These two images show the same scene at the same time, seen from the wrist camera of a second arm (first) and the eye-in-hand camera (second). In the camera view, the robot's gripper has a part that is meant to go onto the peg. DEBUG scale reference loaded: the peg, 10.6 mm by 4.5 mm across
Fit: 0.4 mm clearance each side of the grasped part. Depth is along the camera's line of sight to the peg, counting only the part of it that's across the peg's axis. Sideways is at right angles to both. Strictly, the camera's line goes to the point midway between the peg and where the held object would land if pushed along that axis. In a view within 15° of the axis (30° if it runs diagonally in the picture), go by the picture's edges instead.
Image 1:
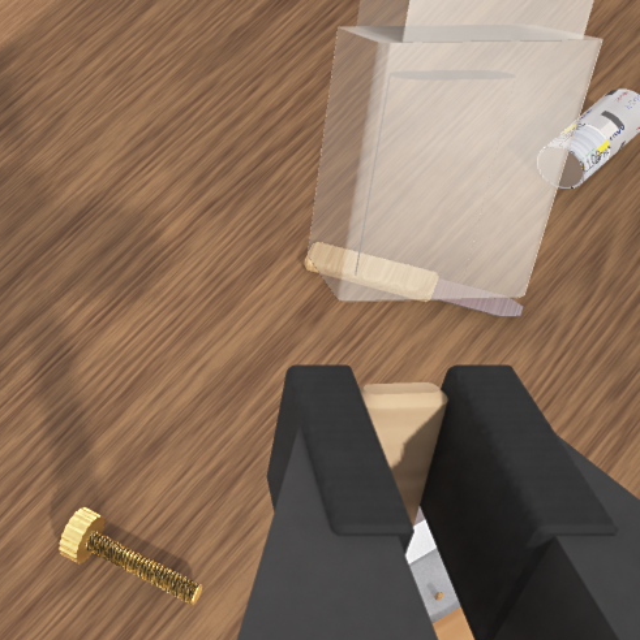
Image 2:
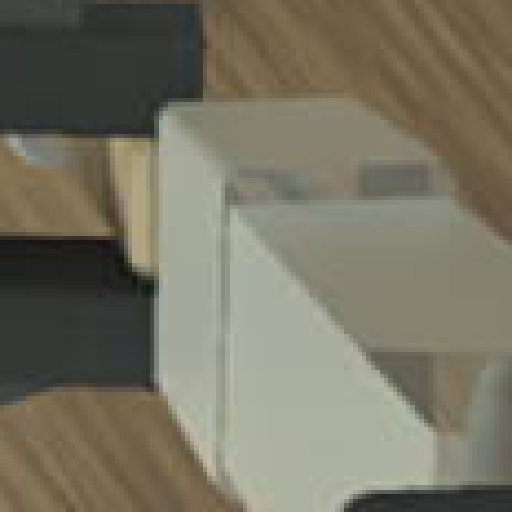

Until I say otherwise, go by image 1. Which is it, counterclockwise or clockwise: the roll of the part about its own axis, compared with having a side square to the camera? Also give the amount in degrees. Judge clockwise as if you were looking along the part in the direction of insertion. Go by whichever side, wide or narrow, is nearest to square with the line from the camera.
Counterclockwise, 25°
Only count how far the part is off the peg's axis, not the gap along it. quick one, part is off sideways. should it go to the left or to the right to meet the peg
to the right
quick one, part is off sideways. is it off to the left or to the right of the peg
to the left
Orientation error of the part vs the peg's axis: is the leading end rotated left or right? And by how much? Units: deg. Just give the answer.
0°
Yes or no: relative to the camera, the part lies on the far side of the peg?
Yes
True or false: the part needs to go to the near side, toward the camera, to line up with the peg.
True
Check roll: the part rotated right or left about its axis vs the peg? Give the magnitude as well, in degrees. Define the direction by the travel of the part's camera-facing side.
Left, 1°
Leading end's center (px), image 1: (409, 276)
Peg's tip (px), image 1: (401, 388)
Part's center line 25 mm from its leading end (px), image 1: (464, 16)
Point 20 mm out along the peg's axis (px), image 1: (441, 212)
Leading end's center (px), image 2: (255, 246)
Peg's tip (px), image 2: (164, 211)
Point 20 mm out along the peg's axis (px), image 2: (213, 274)
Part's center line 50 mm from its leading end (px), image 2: (453, 470)
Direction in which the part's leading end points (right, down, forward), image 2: [-0.02, -0.33, 0.94]
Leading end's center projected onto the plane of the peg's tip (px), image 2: (225, 211)
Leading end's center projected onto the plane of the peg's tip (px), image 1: (389, 369)
